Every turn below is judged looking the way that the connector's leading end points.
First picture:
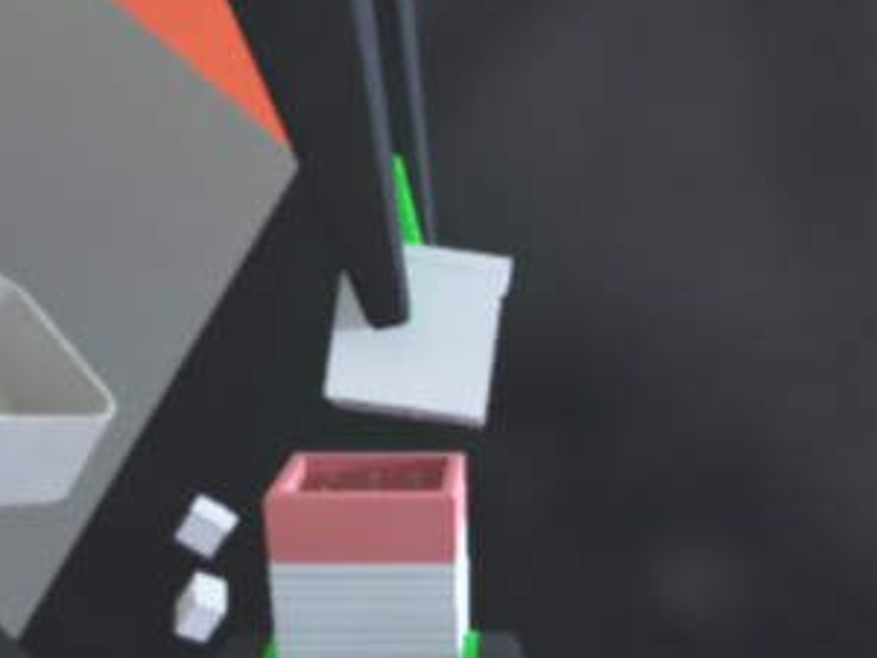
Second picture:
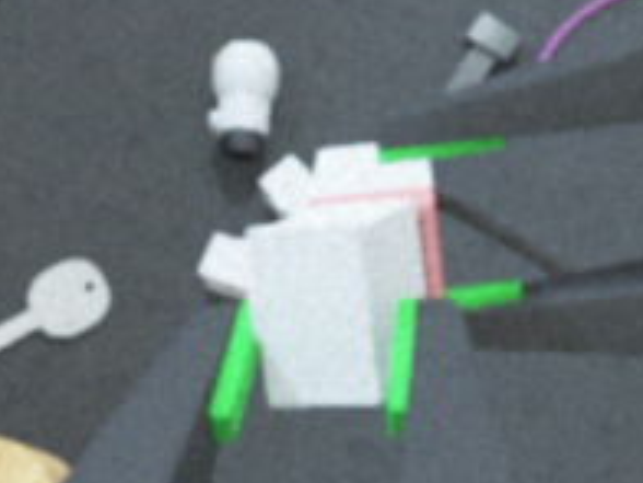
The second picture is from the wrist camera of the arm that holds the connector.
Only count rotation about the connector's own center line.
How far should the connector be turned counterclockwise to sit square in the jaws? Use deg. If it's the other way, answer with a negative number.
-5
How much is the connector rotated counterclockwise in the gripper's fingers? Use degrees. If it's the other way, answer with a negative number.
5
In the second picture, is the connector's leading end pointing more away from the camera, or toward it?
Away
